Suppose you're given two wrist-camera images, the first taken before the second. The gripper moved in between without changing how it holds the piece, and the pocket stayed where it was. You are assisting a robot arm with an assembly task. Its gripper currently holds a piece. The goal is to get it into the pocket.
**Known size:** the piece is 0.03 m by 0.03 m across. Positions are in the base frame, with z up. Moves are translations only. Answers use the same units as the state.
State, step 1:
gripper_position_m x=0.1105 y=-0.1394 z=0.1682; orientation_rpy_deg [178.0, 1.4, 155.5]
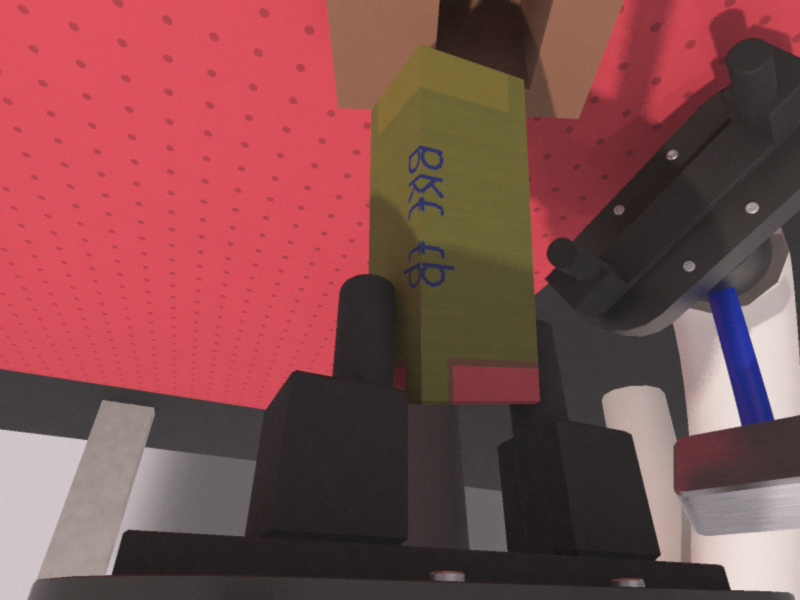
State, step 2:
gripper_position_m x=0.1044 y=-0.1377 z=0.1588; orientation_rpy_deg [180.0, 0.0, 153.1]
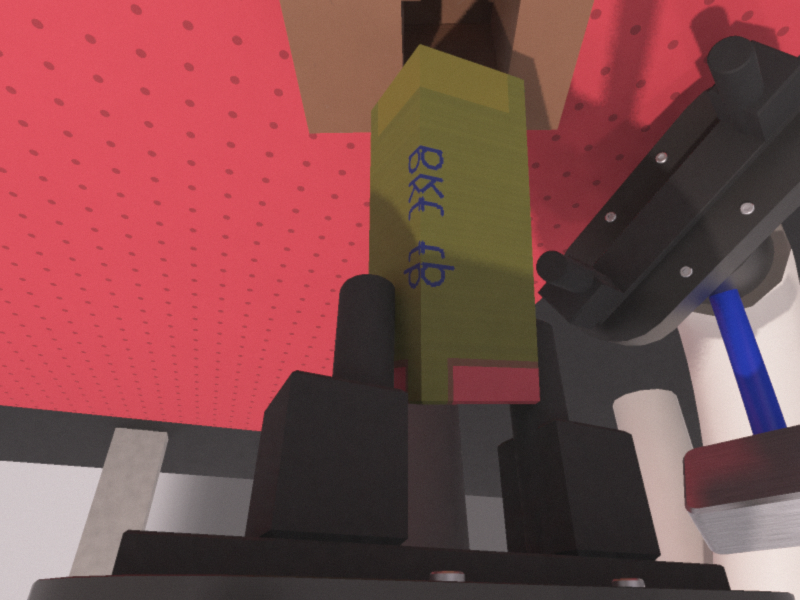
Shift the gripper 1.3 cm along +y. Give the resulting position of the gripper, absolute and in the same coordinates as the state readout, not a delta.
x=0.1044 y=-0.1247 z=0.1588
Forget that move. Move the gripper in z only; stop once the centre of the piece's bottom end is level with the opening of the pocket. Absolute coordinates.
x=0.1044 y=-0.1377 z=0.1408
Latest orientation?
[180.0, 0.0, 153.1]
